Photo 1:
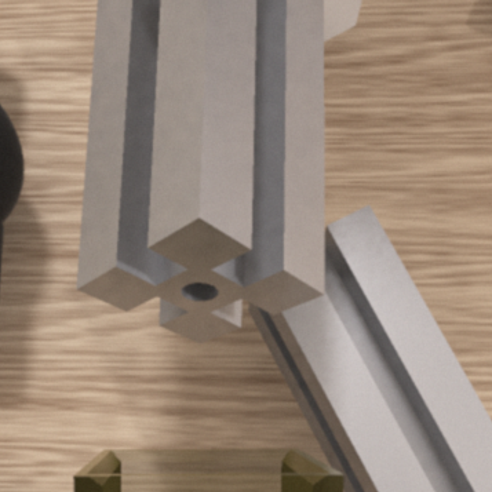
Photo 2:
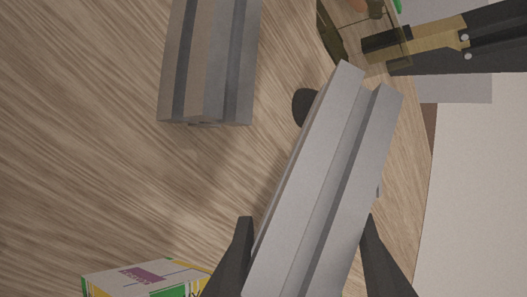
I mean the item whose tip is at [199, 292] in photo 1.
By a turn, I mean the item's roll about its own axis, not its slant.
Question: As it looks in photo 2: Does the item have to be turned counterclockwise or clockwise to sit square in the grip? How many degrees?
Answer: counterclockwise, 19 deg
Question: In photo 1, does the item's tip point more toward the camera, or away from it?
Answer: toward
